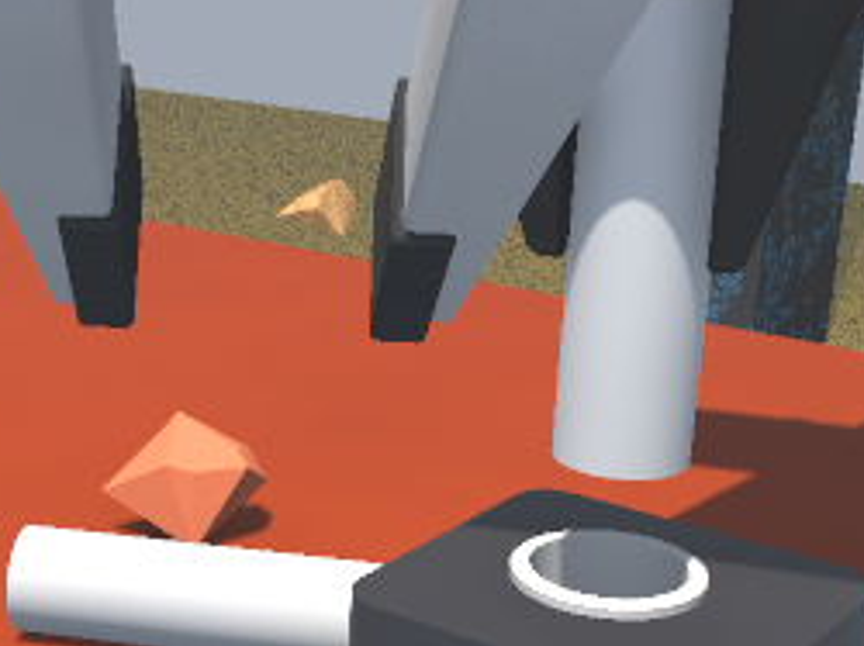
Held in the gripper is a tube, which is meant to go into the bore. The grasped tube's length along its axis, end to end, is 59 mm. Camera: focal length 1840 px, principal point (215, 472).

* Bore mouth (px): (608, 565)
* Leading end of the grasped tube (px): (620, 456)
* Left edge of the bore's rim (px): (529, 557)
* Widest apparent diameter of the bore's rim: 161 px
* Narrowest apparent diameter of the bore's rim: 61 px
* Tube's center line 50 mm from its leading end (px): (658, 61)
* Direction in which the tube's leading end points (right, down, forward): [-0.01, 0.94, 0.35]
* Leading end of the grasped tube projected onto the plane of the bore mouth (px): (610, 562)
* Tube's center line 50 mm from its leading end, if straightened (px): (658, 61)
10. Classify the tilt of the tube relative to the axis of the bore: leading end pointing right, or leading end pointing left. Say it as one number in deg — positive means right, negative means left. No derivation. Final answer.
0.0
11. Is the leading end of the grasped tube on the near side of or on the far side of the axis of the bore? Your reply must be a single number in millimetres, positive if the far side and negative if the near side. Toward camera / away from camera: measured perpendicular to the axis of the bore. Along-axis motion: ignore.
1
